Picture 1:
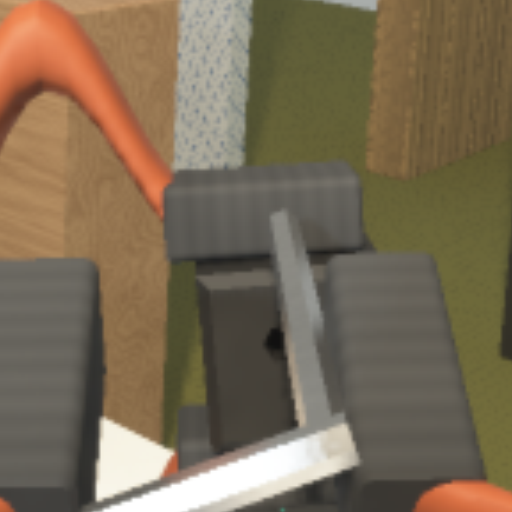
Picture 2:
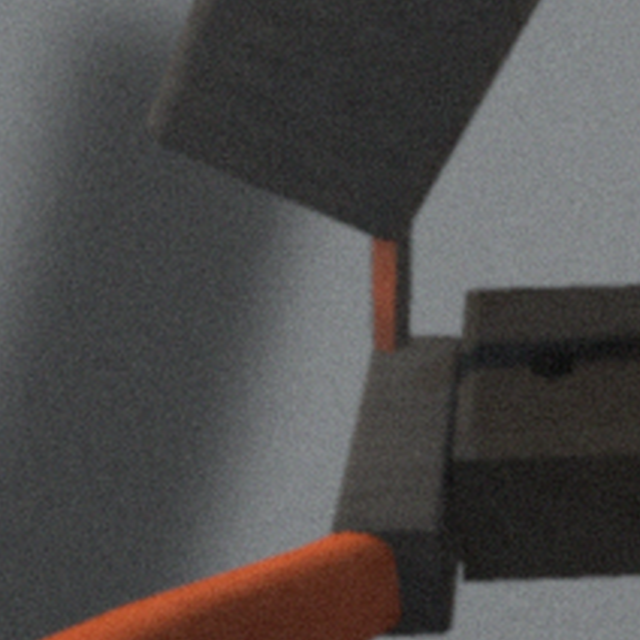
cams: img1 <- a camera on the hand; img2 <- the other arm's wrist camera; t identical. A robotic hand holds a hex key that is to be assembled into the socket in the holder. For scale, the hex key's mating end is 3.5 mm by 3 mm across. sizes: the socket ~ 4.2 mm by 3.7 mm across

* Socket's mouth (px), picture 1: (282, 343)
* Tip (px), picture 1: (282, 224)
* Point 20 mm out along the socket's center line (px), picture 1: (294, 404)
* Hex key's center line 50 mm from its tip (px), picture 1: (324, 430)
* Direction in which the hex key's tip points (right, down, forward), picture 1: [-0.02, -0.12, 0.99]
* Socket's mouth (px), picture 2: (552, 364)
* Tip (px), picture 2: (390, 341)
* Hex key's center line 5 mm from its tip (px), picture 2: (390, 293)
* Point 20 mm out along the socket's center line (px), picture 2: (549, 161)
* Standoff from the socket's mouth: 2 mm
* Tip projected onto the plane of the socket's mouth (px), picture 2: (392, 360)
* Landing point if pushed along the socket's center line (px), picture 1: (281, 220)
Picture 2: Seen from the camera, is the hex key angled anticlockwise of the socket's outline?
Yes
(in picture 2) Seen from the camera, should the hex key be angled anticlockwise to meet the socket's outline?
No
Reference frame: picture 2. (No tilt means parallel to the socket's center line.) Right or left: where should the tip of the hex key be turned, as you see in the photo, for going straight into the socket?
right
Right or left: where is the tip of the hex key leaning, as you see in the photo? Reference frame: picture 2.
left
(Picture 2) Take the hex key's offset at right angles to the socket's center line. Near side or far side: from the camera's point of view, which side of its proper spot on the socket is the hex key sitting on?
Far side
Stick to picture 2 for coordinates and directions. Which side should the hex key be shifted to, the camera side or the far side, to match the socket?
The camera side, 2 mm.
